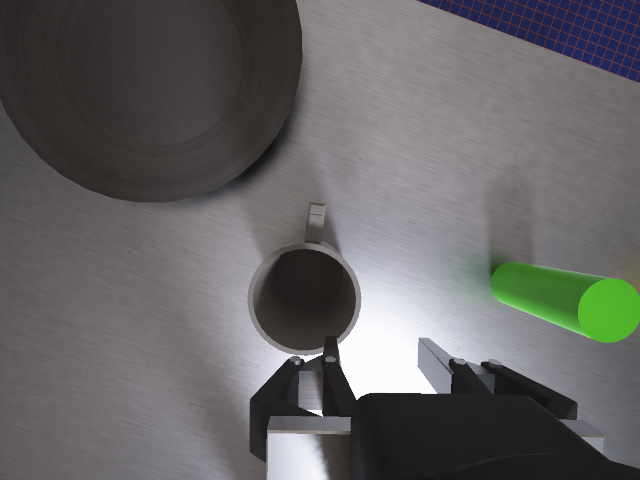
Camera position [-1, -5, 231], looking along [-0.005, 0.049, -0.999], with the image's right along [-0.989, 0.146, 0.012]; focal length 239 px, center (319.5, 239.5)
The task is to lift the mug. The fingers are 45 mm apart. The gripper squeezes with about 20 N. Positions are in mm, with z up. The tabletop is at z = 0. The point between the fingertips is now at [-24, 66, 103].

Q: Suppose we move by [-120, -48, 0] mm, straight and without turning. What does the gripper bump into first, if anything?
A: Nothing

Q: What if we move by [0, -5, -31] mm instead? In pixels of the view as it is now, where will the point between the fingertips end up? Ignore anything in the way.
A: [364, 321]

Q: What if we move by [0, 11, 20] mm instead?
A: [390, 395]

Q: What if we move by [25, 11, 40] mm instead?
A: [342, 442]

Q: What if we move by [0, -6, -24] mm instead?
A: [366, 323]

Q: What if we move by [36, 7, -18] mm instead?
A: [313, 356]

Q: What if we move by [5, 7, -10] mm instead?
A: [366, 355]

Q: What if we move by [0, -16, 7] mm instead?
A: [376, 328]
